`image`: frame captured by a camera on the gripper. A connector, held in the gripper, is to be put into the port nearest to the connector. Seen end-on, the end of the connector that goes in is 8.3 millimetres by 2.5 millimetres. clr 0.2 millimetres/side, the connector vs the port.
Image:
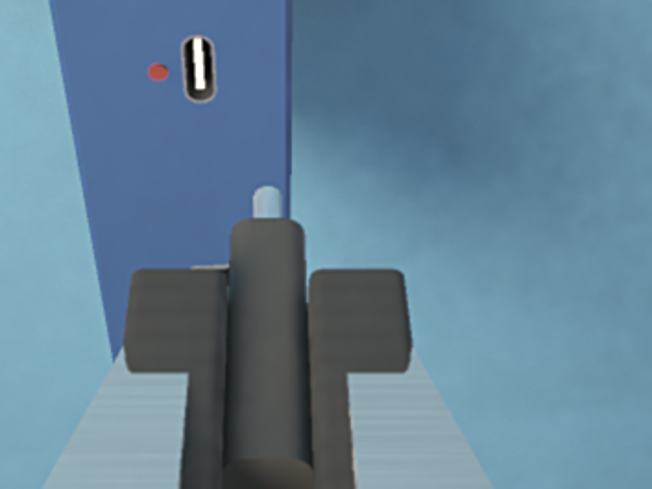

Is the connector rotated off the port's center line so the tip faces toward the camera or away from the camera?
Away
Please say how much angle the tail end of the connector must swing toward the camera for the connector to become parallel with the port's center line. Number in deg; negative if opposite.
-6.8
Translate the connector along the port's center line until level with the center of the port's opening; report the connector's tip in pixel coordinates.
[261, 82]
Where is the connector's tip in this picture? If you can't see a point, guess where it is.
[267, 218]
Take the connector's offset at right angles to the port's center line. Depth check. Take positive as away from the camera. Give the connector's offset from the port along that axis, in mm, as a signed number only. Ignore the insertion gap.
+1.9
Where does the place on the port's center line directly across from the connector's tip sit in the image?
[197, 206]
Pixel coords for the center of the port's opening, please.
[198, 69]
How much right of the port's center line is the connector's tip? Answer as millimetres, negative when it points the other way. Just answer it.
6.5
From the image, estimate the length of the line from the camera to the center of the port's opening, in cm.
12.5 cm
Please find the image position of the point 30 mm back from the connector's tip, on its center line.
[267, 482]
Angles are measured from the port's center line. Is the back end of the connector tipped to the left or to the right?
left
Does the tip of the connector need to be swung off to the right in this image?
No.
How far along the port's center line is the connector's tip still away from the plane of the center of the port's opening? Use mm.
19.3 mm
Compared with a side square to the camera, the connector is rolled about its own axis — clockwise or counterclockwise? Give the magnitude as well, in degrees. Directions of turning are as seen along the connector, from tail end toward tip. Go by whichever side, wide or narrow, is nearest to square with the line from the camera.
0.0°
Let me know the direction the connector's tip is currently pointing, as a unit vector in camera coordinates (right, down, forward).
[0.00, -0.64, 0.77]
